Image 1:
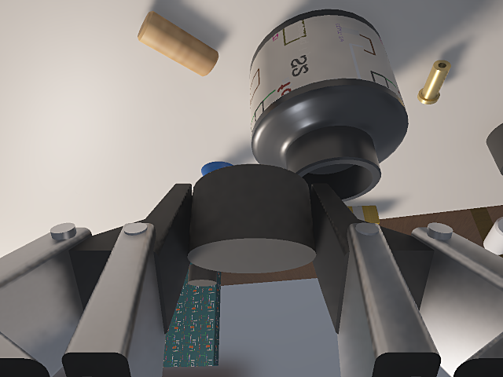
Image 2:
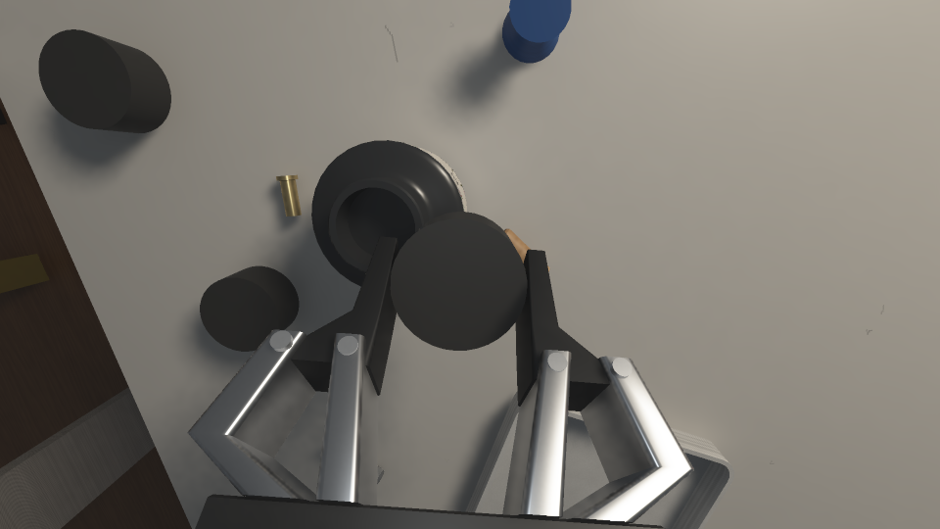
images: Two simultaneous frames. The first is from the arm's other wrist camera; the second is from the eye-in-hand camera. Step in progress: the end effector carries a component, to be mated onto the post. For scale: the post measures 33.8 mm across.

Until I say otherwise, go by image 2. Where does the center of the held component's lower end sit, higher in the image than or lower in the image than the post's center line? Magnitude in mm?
12.2 mm lower
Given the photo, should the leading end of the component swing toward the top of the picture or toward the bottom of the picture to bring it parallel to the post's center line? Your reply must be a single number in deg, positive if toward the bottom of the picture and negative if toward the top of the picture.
-1.6
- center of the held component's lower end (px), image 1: (250, 193)
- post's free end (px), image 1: (333, 184)
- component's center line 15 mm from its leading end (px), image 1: (251, 237)
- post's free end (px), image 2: (375, 228)
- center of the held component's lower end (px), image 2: (461, 268)
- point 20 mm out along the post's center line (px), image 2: (358, 238)
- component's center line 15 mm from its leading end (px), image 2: (459, 280)
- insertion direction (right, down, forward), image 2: [0.02, -0.25, 0.97]
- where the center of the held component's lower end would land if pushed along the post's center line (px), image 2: (462, 262)
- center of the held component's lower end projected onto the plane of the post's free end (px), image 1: (250, 172)
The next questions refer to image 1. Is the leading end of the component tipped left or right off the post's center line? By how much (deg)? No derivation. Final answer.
0.6 degrees right
